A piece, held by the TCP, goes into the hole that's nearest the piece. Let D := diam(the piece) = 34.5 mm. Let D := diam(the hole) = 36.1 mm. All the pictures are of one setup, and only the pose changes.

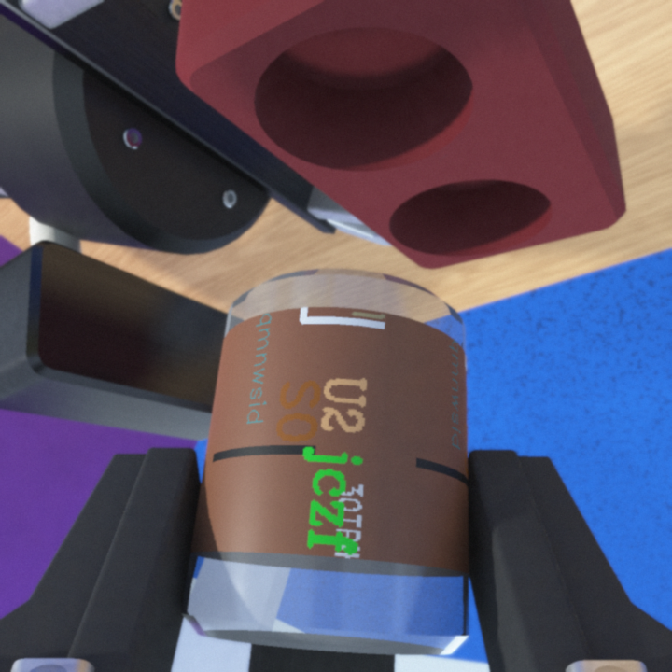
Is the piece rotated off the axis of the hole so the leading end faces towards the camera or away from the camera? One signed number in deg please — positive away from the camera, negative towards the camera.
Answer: 6

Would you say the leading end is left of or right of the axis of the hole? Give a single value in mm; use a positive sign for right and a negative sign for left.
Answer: -3

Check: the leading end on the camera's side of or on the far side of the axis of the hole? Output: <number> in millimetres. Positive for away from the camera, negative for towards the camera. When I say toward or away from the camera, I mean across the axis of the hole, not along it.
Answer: 0
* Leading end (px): (346, 319)

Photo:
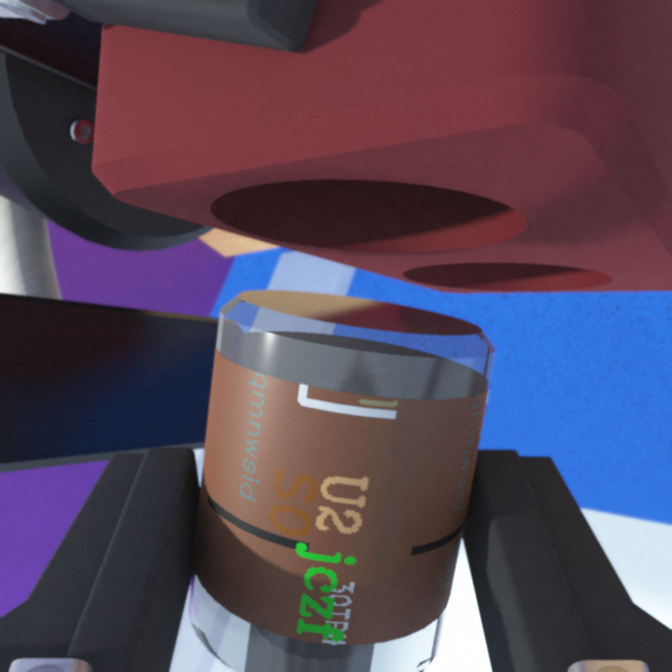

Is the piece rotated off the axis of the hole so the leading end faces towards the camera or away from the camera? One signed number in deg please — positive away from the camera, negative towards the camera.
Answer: -11

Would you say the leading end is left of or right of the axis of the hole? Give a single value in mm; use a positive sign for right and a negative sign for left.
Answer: 0

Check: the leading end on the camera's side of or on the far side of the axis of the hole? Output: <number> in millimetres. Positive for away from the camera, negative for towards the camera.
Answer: 6
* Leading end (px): (360, 309)

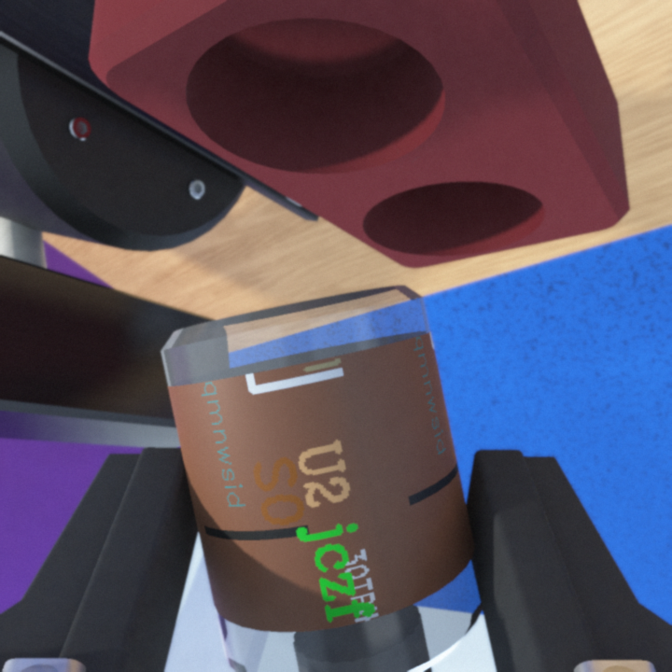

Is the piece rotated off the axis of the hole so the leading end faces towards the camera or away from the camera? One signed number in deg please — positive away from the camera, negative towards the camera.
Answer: -14

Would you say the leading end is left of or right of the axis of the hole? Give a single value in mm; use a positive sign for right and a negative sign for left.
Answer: -3

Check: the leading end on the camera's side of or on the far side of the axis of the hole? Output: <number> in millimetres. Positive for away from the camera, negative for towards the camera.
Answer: 1
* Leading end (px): (291, 309)

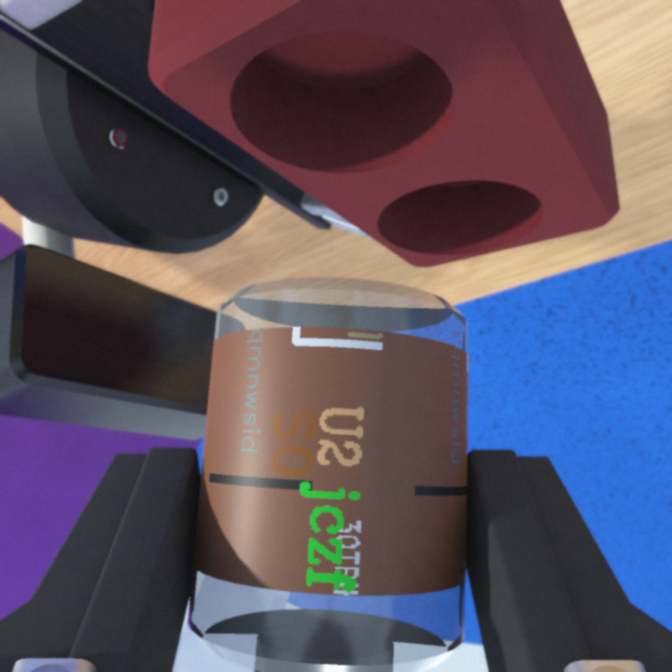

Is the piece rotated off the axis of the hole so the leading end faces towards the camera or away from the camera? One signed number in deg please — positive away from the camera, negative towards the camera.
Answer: -4

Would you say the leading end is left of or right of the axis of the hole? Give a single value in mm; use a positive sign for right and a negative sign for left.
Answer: 0

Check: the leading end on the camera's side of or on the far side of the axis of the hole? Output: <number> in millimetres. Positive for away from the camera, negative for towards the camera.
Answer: -4
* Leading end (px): (343, 309)

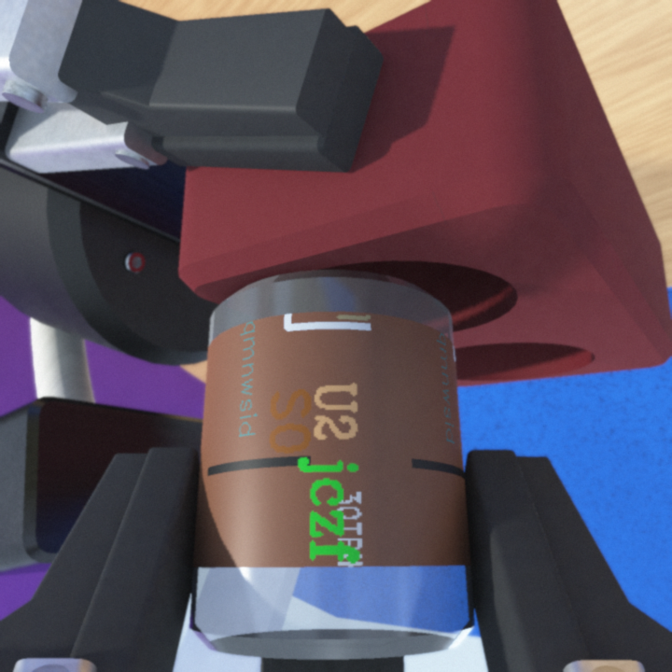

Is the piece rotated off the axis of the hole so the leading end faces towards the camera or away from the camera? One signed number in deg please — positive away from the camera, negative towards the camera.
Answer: 5

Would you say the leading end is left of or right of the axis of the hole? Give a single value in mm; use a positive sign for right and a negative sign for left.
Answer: -9

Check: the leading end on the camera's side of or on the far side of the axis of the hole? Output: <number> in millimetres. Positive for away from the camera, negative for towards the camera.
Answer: -1
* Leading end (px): (331, 316)

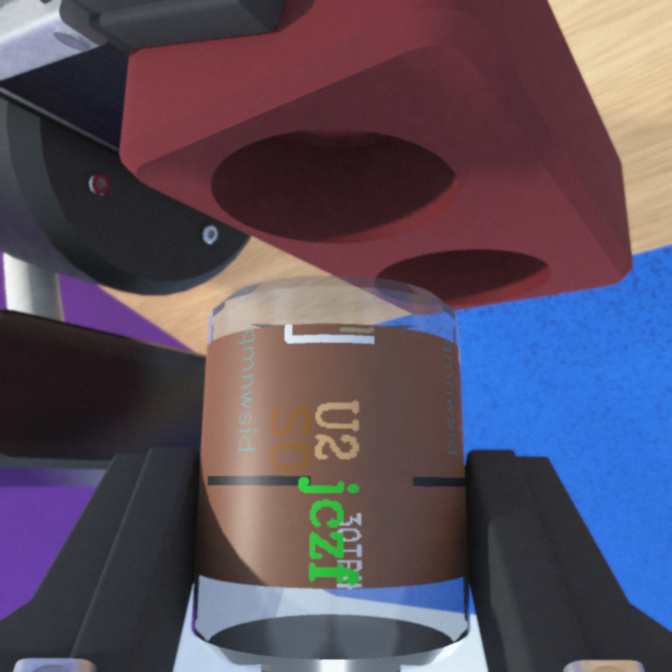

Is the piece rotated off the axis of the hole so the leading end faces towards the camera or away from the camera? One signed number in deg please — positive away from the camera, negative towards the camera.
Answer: 0

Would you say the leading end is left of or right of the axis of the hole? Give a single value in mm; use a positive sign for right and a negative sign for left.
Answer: 0

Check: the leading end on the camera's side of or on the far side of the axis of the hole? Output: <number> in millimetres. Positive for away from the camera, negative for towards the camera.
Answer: 0
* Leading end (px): (333, 310)

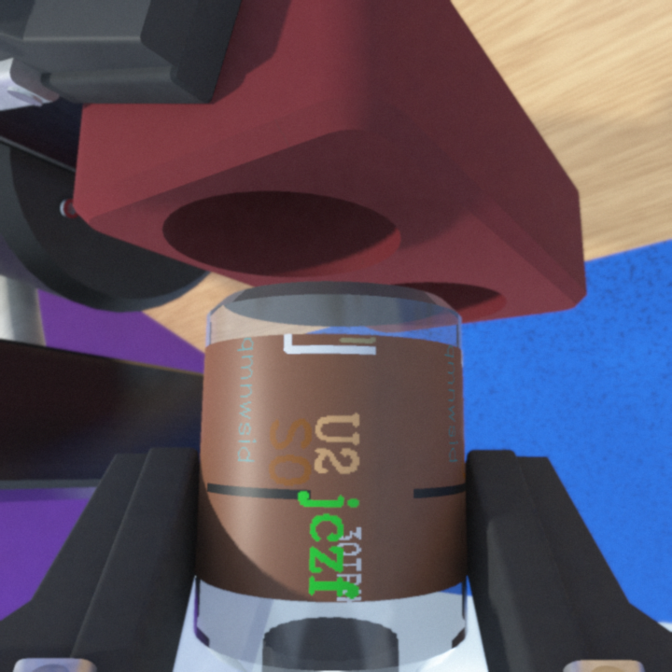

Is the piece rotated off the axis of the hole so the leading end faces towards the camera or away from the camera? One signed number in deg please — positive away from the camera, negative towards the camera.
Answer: -3

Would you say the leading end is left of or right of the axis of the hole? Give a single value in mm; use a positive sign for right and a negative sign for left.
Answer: 8

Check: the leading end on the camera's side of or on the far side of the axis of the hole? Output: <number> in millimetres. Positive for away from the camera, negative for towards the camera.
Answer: -8
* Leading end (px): (334, 307)

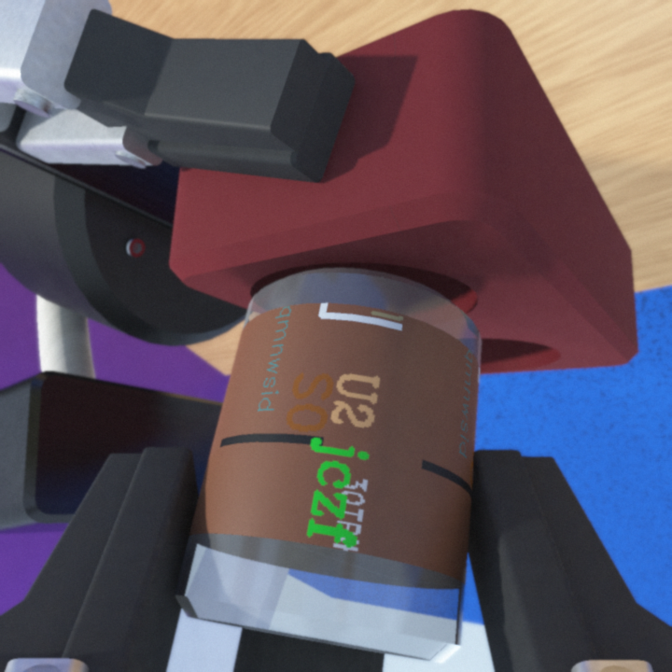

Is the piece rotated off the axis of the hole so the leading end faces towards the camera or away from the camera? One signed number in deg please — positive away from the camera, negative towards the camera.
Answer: 12

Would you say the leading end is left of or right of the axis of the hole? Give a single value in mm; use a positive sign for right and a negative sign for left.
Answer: 0

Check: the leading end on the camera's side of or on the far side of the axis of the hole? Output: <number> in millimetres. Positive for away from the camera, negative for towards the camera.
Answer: -6
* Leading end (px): (364, 324)
